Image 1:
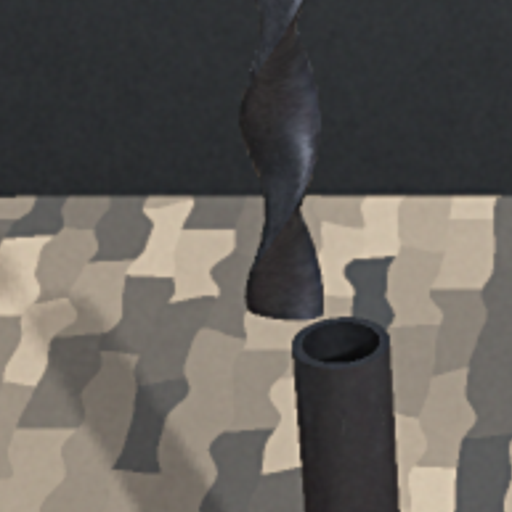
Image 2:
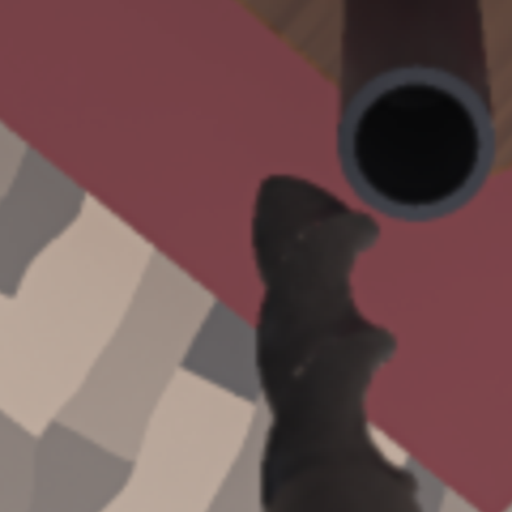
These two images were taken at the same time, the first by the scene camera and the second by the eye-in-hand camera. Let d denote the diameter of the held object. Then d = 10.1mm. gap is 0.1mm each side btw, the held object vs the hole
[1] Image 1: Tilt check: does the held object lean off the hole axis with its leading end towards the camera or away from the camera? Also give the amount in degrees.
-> towards, 1 degree

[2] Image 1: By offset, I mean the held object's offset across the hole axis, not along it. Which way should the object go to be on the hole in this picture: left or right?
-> right

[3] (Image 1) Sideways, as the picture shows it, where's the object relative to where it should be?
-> Too far left

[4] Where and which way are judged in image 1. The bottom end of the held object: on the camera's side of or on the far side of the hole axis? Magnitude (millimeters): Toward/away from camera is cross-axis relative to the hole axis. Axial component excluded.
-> camera's side, 5 mm

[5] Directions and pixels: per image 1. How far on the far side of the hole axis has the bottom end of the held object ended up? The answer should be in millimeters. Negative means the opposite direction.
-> -5

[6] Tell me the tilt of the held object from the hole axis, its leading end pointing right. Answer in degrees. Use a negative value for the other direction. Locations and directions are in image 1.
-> -3

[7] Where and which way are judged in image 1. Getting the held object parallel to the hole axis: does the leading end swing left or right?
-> right
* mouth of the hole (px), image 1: [340, 342]
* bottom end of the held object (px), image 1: [284, 311]
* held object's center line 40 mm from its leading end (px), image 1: [277, 26]
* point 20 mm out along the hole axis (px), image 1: [332, 211]
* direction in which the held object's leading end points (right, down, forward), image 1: [-0.04, 0.90, 0.44]
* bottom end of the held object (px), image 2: [314, 214]
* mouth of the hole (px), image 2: [416, 145]
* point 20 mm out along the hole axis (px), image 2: [419, 224]
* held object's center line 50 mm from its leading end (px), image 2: [336, 456]
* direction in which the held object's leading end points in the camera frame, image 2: [-0.06, -0.48, 0.88]
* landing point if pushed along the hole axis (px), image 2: [316, 180]
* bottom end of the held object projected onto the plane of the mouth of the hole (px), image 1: [289, 368]

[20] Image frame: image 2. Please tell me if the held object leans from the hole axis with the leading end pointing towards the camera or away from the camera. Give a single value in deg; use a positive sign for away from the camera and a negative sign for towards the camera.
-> 0
